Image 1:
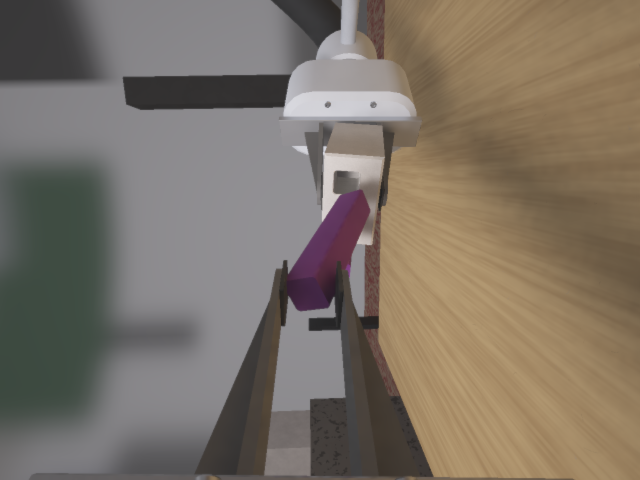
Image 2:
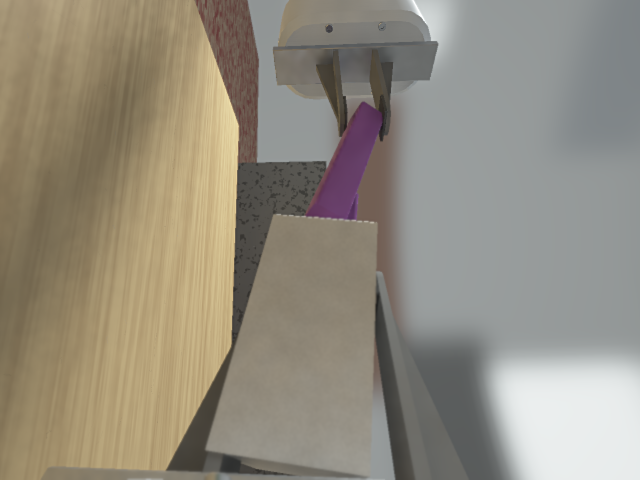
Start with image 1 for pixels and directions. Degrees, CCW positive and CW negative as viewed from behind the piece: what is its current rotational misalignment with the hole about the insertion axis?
27°
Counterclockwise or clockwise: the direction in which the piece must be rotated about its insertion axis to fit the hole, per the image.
clockwise
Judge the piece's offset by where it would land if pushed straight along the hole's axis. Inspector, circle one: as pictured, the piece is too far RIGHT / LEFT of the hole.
Right
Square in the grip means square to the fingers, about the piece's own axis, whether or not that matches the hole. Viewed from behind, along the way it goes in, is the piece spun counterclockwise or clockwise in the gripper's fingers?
counterclockwise
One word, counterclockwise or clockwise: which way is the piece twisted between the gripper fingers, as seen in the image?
counterclockwise
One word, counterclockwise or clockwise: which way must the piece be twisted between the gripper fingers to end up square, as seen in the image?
clockwise
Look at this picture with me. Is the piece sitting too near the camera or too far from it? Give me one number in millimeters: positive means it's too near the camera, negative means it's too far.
-4.5 mm
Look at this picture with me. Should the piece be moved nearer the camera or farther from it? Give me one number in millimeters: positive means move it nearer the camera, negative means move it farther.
+4.5 mm
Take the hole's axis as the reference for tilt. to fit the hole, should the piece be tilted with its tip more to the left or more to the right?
left
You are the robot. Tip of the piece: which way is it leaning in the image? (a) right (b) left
a
